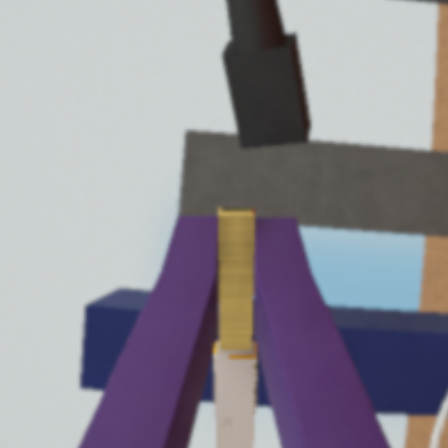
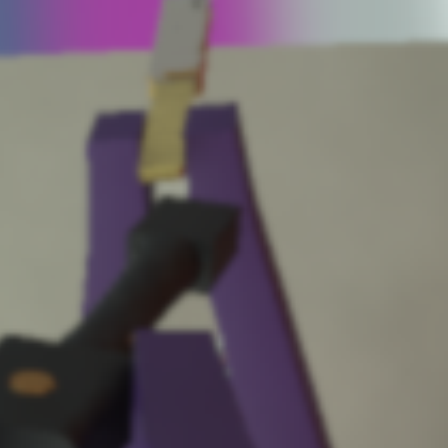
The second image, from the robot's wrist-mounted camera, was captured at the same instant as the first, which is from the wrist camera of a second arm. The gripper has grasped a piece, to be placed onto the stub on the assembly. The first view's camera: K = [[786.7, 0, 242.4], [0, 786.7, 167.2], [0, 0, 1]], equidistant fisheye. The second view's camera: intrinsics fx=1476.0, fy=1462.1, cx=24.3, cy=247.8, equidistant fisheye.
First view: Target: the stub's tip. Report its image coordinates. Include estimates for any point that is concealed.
(236, 209)

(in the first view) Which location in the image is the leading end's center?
(276, 137)

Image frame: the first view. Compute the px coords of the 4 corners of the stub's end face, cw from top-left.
(221, 207), (251, 207), (251, 211), (221, 211)

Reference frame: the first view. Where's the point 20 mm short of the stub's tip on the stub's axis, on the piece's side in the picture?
(237, 127)

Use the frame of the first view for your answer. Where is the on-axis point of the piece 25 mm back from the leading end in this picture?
(253, 12)

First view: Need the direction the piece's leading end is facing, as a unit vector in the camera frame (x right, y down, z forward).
[0.18, 0.88, 0.45]

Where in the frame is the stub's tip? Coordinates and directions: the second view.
(160, 176)

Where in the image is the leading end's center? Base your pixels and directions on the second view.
(200, 223)

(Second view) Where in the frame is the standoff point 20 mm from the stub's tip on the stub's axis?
(152, 228)

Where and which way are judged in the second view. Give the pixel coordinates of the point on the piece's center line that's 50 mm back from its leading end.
(102, 344)

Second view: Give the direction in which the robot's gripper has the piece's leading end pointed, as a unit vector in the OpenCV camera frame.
[0.35, -0.32, 0.88]

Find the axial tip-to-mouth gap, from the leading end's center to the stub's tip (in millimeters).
18.3 mm

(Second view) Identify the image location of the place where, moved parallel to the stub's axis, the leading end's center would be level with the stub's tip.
(205, 176)

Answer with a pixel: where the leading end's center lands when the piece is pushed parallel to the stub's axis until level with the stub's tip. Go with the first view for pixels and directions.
(273, 211)

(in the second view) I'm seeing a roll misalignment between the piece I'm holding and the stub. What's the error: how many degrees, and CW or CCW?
9° CW

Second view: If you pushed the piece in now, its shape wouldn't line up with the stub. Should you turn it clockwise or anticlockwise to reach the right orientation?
Turn it anticlockwise.

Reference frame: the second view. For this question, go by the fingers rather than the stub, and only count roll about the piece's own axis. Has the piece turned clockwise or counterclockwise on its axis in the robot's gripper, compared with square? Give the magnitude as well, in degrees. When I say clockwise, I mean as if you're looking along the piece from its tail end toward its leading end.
Clockwise, 1°

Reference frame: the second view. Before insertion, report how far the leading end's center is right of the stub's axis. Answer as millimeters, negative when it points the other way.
7.4

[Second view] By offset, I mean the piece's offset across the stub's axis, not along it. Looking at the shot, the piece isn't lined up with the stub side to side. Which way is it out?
Right

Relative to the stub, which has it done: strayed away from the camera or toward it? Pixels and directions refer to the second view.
toward

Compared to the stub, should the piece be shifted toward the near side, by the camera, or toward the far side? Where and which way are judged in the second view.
Toward the far side, 1.1 mm.

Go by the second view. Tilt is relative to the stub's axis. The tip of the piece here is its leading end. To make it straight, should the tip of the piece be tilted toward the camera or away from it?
The tip should be tilted 6° toward the camera.

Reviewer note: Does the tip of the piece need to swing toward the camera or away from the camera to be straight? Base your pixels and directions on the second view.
The tip needs to swing 6° toward the camera.

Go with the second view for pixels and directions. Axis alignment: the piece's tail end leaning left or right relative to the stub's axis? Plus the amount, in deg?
Left, 13°

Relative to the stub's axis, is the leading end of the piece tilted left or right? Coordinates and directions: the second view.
Right

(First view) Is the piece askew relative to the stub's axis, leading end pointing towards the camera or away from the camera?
Towards

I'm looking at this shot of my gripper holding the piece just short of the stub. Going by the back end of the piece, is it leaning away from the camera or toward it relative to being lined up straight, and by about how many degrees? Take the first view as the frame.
Away from the camera, 8°
